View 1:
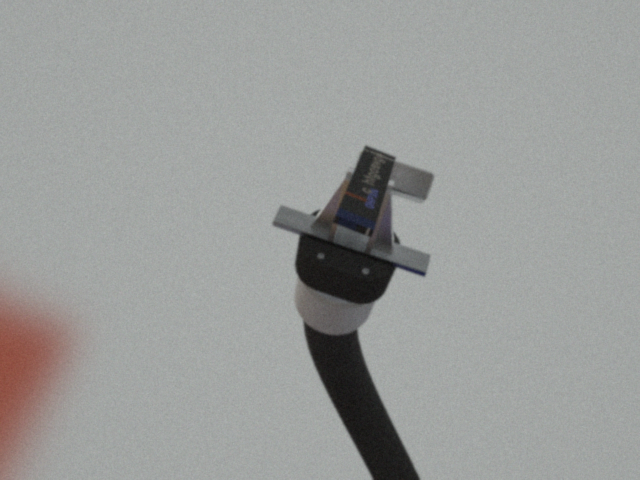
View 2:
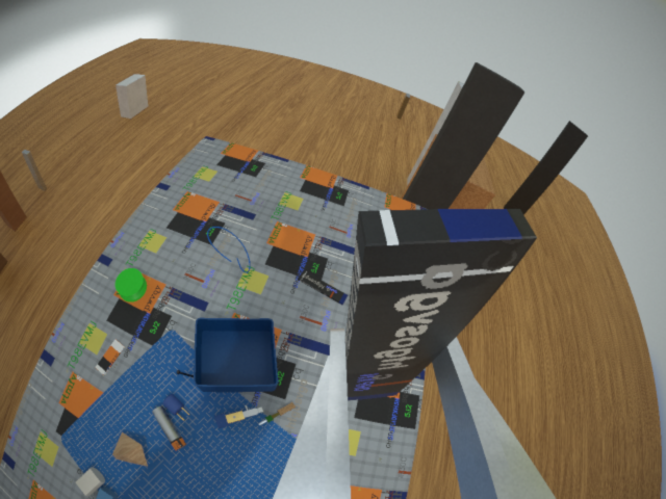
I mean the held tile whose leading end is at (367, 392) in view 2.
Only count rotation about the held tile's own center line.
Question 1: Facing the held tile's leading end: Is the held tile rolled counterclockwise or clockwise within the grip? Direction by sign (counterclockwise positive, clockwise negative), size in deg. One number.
-4
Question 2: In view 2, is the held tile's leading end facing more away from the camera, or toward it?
away
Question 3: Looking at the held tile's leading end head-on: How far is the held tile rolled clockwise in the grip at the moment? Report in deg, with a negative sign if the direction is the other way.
4
